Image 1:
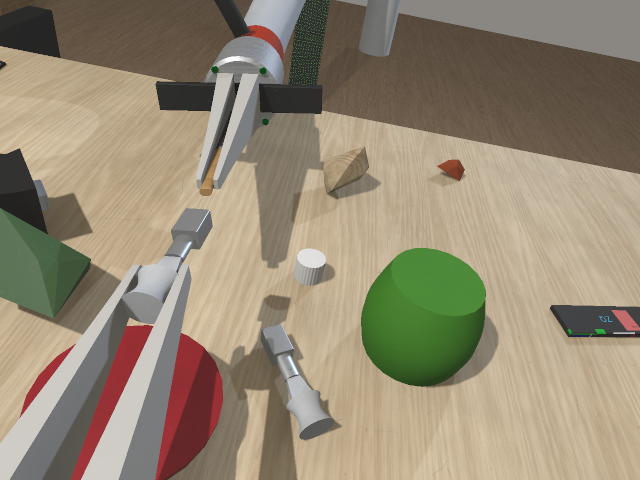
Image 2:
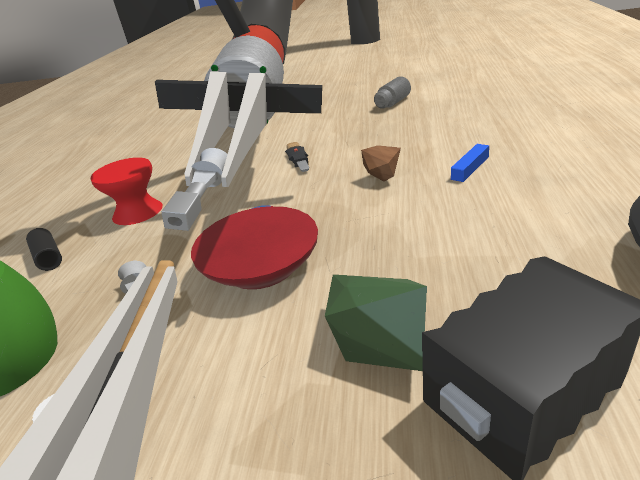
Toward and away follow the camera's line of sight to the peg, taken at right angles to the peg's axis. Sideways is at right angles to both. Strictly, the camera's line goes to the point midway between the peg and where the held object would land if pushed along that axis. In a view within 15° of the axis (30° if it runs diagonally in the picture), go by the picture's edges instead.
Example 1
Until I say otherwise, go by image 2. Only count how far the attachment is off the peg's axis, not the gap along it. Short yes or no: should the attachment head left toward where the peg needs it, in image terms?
No

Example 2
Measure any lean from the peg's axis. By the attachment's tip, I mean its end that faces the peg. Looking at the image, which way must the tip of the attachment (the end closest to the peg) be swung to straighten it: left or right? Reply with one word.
right

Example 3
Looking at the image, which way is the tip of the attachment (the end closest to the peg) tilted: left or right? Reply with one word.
left

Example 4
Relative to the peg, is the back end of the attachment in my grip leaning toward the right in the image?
Yes

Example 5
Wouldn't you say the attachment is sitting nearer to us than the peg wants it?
Yes

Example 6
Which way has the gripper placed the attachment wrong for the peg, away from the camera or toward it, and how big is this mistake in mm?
Toward the camera, 1.2 mm.

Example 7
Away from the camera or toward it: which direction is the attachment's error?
Toward the camera.

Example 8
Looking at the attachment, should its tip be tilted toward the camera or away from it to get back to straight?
toward

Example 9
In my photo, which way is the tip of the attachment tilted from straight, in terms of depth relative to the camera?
Away from the camera

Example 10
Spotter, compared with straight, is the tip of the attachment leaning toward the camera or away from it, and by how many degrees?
Away from the camera, 3.9°
